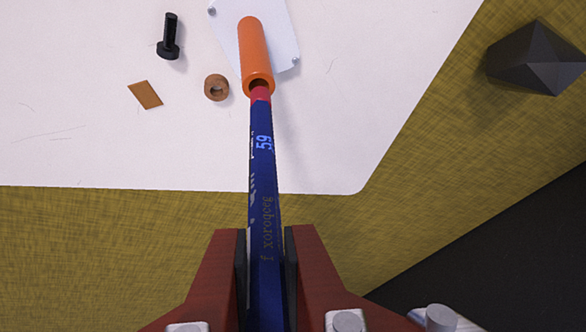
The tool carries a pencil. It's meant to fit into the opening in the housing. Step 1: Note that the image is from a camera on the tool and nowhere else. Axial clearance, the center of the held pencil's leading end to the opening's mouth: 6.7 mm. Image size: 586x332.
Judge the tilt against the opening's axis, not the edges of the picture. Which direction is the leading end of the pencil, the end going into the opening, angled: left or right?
right
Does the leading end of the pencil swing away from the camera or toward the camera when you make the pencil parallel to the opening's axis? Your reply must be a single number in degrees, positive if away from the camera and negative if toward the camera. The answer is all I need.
-7.2
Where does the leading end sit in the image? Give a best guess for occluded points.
(260, 94)
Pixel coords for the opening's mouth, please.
(258, 87)
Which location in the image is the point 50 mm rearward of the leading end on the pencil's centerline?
(262, 154)
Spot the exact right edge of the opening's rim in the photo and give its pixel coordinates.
(269, 85)
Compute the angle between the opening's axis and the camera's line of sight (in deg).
33.1 deg
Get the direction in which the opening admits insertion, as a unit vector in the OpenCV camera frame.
[-0.16, -0.73, 0.66]
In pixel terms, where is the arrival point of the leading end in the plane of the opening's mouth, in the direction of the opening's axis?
(259, 87)
